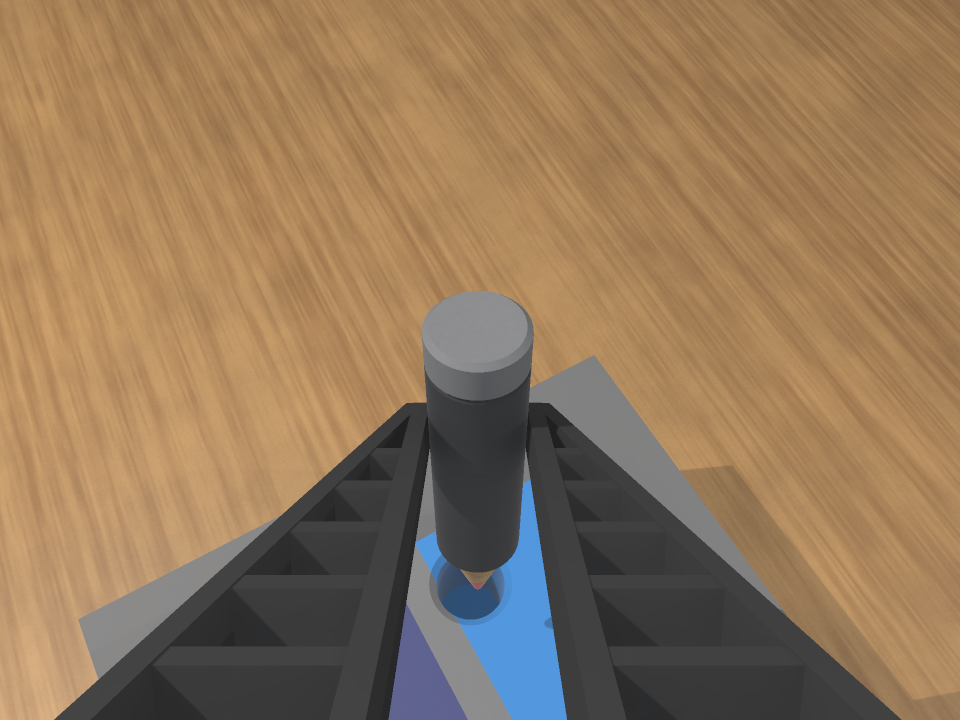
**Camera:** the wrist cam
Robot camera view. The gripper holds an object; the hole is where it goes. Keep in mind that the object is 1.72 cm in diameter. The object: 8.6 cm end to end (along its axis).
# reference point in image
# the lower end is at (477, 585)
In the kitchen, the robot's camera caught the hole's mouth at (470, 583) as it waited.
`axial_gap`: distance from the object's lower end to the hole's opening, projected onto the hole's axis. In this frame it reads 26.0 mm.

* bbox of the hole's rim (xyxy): [436, 549, 504, 617]
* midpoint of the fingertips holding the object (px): (477, 424)
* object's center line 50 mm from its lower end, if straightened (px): (481, 510)
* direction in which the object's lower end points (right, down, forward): [0.00, 0.66, 0.75]

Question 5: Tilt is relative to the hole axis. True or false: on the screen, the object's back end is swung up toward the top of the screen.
True

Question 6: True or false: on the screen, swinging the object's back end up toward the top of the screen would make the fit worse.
True
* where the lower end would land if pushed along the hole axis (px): (476, 613)

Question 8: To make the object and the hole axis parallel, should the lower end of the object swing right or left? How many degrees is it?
left, 1°

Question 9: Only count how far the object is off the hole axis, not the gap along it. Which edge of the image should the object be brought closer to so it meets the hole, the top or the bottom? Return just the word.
top

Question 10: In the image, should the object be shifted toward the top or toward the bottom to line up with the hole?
Toward the top
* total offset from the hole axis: 7.8 mm
